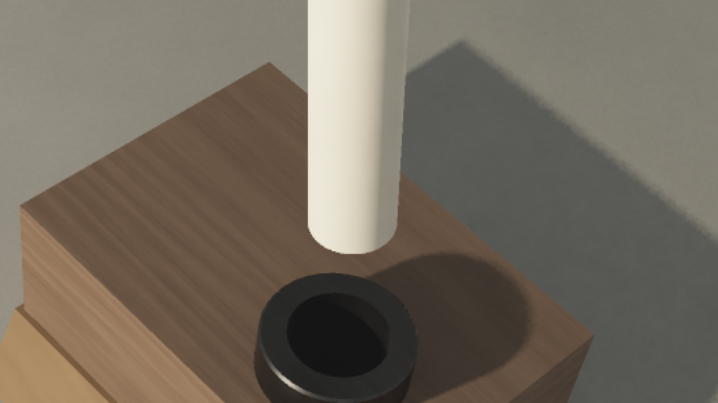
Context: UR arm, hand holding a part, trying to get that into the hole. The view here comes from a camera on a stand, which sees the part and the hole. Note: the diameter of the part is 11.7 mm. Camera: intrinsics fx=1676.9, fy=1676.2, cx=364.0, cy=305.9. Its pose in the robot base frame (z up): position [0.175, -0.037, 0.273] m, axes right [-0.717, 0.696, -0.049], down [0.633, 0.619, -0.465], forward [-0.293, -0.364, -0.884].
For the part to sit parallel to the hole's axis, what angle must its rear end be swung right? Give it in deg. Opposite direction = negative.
7
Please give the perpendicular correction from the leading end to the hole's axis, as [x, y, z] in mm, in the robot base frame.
[-0.5, 1.2, -0.1]
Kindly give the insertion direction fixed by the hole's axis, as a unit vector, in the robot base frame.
[0.25, 0.00, -0.97]
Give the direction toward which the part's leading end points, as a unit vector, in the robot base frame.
[0.21, 0.11, -0.97]
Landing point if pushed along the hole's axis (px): [331, 331]
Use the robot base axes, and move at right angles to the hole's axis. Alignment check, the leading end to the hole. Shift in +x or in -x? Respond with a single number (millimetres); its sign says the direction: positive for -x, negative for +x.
0.5
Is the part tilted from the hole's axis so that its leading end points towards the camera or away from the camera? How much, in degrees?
2° towards
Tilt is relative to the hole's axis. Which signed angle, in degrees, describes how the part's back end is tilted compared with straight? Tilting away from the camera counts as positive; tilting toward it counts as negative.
+2°
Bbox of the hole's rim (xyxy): [286, 292, 390, 377]
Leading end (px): [352, 221]
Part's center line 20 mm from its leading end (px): [355, 107]
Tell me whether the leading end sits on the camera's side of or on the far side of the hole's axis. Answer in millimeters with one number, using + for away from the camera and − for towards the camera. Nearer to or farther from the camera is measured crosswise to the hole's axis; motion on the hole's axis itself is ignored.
0.3
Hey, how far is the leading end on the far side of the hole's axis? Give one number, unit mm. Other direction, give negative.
0.3
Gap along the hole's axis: 24.0 mm
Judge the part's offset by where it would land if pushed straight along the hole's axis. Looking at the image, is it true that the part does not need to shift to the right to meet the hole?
No
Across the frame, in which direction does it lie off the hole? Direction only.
left
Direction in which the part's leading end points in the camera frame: [-0.03, 0.66, 0.75]
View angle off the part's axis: 44°
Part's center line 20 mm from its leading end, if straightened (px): [373, 115]
